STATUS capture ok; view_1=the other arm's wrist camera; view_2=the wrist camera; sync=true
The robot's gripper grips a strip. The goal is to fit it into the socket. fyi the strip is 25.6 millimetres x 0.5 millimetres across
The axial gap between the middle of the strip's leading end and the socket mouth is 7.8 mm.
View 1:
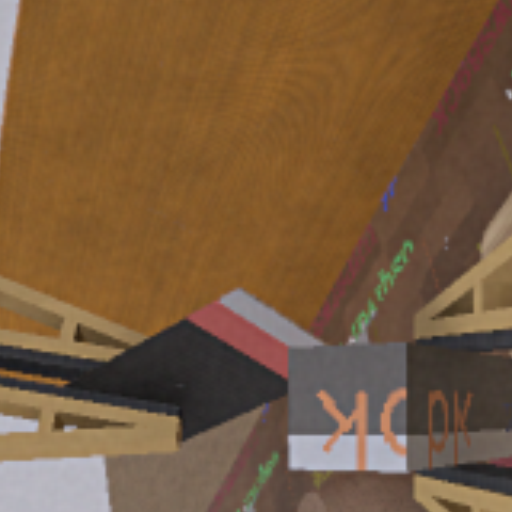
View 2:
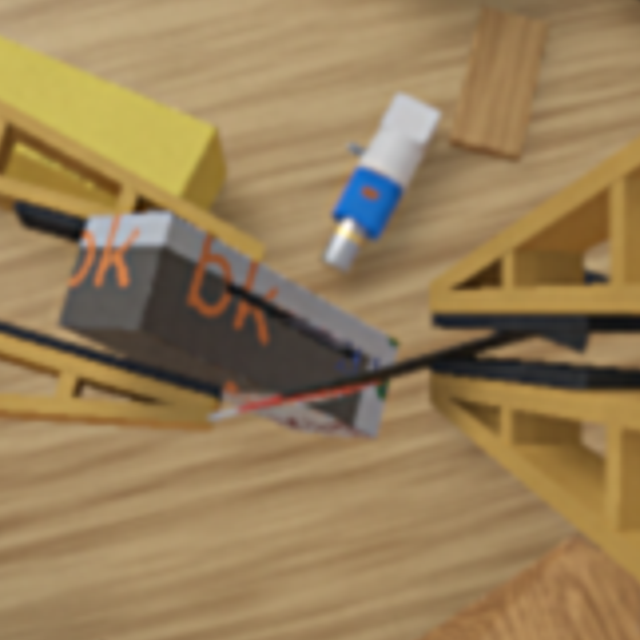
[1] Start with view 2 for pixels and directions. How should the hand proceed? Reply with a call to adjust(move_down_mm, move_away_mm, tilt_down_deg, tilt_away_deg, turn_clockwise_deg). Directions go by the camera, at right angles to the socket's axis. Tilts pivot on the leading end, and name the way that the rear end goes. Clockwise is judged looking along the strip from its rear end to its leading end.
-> adjust(-11.0, 12.3, 17, -10, 23)
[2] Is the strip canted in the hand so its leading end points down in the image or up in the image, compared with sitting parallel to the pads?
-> down
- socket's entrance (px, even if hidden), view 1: (378, 425)
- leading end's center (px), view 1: (301, 328)
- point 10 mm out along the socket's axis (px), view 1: (318, 425)
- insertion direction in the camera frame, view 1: [0.89, -0.02, -0.46]
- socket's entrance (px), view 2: (296, 322)
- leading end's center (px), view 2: (269, 407)
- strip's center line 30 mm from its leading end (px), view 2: (489, 343)
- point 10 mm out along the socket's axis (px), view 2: (354, 324)
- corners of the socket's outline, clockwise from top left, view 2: (230, 280), (358, 349), (355, 360), (226, 292)
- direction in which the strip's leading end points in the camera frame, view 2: [-0.83, 0.27, 0.48]
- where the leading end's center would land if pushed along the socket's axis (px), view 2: (225, 403)
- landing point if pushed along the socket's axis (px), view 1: (350, 325)
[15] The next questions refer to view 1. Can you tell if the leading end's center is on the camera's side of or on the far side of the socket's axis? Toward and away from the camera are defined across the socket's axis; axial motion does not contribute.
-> camera's side
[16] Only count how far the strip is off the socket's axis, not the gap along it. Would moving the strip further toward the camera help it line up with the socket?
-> No
